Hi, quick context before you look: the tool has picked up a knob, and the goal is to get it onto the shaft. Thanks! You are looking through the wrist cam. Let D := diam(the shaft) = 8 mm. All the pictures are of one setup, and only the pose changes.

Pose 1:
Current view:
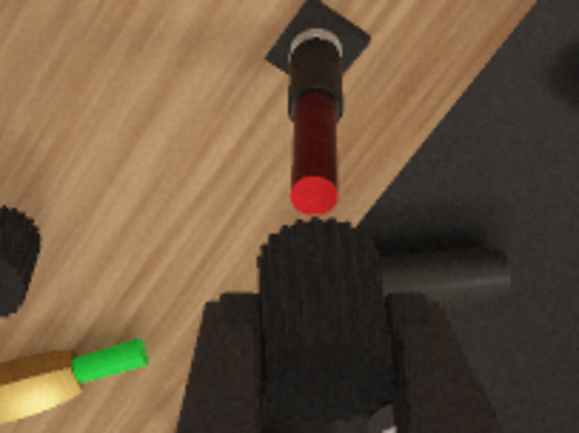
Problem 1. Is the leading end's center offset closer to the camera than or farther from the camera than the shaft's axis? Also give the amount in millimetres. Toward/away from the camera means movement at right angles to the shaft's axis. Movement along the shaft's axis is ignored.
5.6 mm closer
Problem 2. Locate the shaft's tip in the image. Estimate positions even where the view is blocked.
[314, 196]
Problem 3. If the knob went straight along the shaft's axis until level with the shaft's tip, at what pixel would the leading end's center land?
[317, 168]
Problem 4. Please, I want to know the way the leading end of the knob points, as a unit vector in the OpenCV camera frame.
[0.00, -0.70, 0.71]

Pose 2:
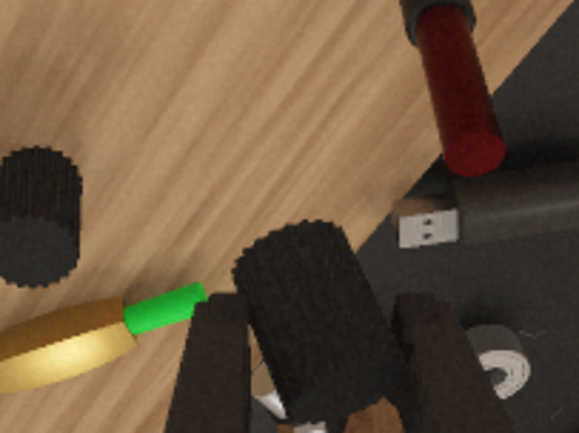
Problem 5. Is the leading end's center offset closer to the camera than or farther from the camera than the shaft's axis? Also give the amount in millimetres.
10.6 mm farther
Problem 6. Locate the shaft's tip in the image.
[475, 154]
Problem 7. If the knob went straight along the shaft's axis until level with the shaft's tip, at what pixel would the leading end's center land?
[287, 237]
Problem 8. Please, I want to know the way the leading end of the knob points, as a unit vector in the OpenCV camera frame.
[-0.32, -0.78, 0.53]
